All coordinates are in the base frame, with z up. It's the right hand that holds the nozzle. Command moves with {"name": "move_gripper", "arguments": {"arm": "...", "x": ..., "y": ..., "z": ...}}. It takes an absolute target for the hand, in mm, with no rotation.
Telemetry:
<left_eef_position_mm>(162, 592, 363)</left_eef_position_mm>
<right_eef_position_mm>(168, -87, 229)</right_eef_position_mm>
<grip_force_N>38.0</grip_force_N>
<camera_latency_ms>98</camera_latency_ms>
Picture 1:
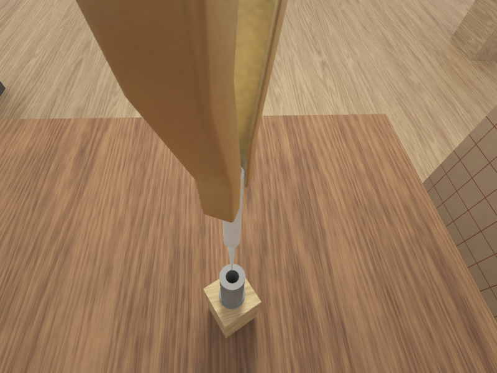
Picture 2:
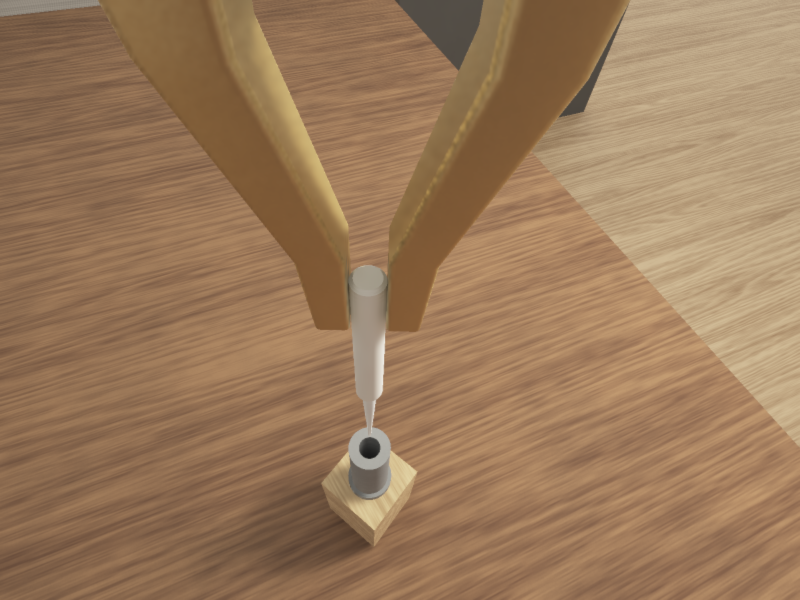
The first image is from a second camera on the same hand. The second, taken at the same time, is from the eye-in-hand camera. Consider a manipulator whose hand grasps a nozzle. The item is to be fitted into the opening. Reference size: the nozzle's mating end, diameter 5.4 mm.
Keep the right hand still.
{"name": "move_gripper", "arguments": {"arm": "right", "x": 168, "y": -87, "z": 229}}
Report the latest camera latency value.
98 ms
